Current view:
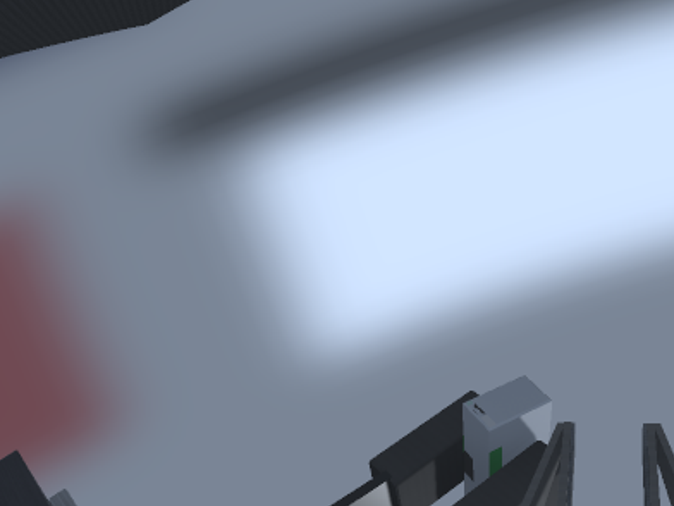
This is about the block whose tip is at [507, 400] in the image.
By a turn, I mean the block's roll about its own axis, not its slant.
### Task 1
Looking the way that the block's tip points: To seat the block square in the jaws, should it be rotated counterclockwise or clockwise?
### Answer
Clockwise
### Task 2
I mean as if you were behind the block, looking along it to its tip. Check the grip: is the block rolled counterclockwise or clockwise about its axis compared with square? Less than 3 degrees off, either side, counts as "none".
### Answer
Counterclockwise
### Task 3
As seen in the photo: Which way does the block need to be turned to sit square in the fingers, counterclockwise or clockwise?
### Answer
Counterclockwise
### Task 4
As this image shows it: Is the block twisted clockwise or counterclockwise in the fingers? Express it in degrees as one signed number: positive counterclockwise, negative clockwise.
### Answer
-9
